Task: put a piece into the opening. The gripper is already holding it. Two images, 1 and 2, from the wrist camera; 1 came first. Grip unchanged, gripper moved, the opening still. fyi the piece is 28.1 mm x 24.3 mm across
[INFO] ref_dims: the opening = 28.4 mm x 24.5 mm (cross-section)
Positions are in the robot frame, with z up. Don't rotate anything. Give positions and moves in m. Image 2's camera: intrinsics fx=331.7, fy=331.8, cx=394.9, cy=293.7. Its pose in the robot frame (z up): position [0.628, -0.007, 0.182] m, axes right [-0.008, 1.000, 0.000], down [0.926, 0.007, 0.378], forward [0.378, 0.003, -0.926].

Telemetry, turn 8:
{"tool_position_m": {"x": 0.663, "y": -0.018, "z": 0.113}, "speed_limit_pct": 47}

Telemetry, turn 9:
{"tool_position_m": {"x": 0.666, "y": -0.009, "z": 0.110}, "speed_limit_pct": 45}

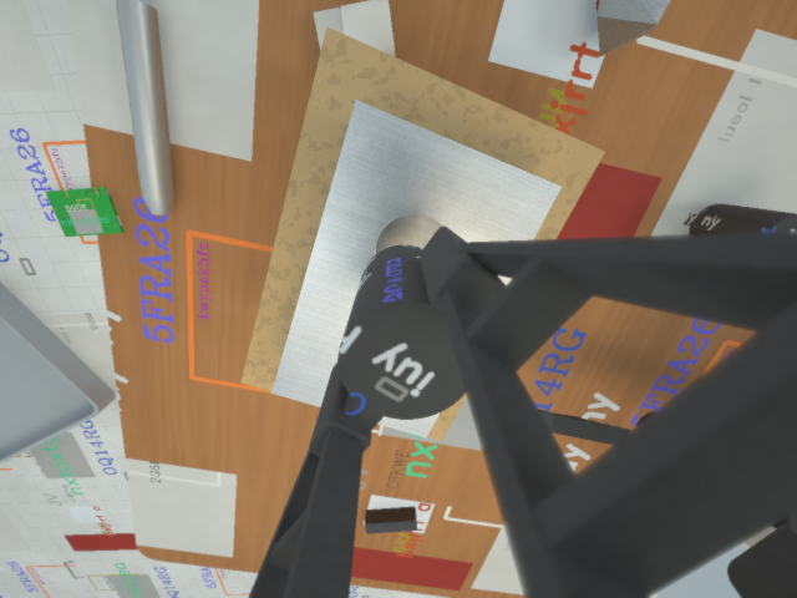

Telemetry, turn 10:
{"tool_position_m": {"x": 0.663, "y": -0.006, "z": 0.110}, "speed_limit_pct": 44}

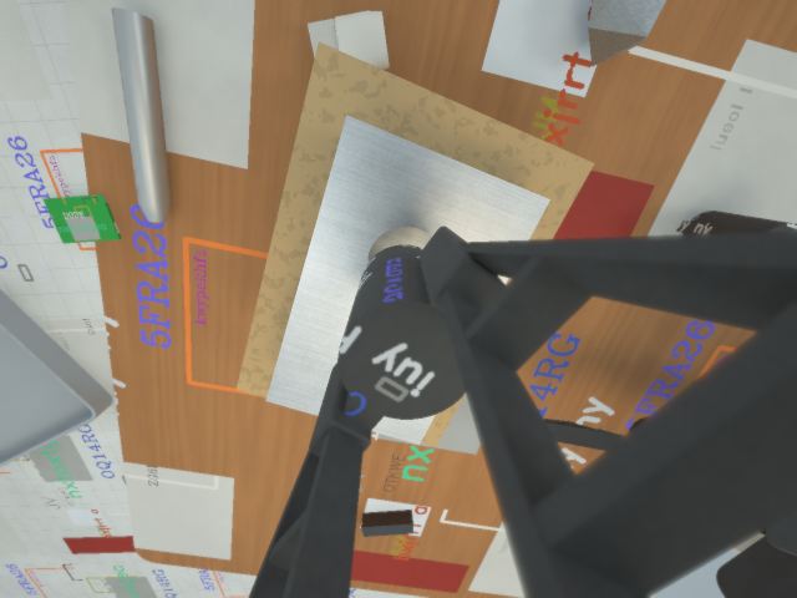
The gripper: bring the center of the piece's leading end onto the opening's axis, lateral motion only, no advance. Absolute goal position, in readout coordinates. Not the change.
{"x": 0.661, "y": -0.005, "z": 0.110}
